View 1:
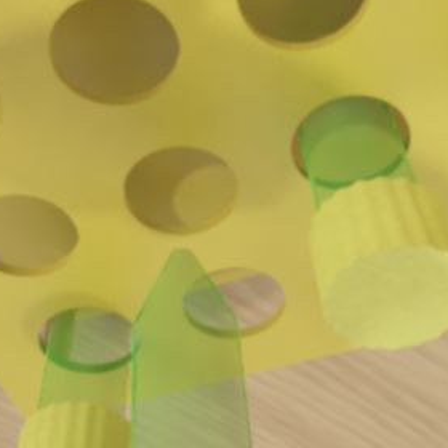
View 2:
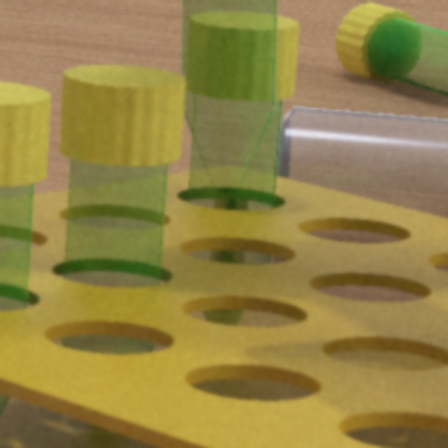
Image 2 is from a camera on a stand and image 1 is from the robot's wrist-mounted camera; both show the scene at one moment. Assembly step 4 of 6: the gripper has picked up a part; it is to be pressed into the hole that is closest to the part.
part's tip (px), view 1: (181, 256)
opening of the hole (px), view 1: (181, 192)
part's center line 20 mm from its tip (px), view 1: (189, 399)
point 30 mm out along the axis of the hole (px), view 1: (182, 392)
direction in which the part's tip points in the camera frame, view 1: [-0.07, -0.56, 0.82]
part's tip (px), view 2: (226, 190)
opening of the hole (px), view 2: (237, 250)
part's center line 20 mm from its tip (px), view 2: (229, 40)
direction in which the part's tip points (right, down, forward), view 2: [0.01, 0.96, 0.28]
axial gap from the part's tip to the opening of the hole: 7.2 mm
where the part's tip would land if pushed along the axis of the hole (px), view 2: (222, 243)
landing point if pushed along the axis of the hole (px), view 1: (181, 216)
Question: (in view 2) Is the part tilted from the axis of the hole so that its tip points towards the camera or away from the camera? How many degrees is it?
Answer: towards, 1°
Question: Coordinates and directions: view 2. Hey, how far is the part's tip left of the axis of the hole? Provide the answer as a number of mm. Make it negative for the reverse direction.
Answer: 2.0
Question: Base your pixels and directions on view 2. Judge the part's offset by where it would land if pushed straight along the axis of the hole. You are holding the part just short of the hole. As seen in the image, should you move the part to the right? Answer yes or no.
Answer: Yes
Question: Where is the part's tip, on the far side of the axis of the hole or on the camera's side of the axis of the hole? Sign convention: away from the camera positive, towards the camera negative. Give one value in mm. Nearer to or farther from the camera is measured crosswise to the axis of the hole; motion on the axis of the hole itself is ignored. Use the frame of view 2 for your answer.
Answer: 3.8
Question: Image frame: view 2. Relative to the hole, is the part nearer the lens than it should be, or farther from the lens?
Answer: Farther
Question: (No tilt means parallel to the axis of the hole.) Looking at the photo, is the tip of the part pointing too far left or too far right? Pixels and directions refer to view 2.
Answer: It's pointing too far right.
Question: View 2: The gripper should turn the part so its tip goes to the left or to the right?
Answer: So the tip goes to the left.
